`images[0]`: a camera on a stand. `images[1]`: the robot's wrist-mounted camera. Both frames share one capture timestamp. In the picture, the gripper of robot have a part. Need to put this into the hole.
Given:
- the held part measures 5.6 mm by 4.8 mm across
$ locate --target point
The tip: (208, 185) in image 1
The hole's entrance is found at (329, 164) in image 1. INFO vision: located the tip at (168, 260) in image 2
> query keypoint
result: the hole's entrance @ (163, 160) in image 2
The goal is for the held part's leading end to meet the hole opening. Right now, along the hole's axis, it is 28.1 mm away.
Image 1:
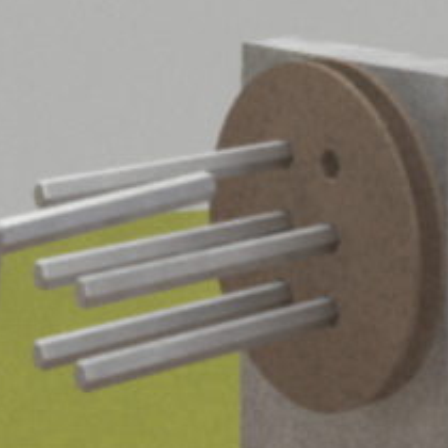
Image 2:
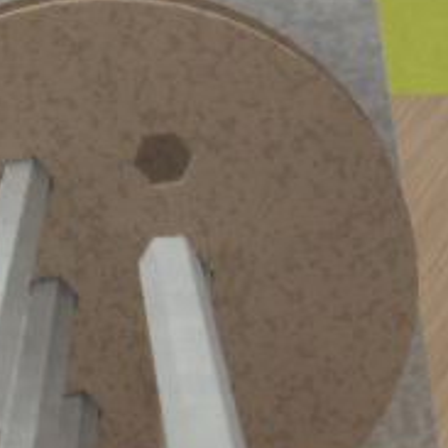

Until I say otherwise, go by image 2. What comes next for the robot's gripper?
Swing the part's tail end 5 deg left, pivoting on its tip. Turn it 9 deg counterclockwise, as seen from its tail end. Shift the part 0.5 mm left and 0.5 mm away from the camera. Then guide it straight in.
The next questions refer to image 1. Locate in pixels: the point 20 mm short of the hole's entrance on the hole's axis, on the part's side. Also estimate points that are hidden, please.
(243, 180)
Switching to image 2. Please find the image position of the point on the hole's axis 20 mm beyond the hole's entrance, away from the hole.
(163, 231)
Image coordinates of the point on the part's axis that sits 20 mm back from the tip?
(189, 365)
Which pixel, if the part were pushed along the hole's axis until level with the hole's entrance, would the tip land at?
(168, 155)
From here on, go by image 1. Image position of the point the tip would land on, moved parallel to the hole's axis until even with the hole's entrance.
(331, 163)
